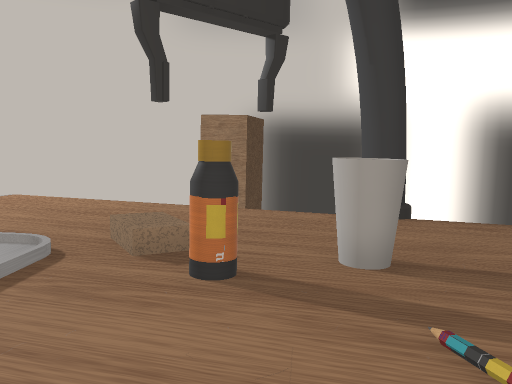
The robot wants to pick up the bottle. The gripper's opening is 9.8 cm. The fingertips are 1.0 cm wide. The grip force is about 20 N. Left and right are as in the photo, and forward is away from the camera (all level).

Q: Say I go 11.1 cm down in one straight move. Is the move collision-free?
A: No
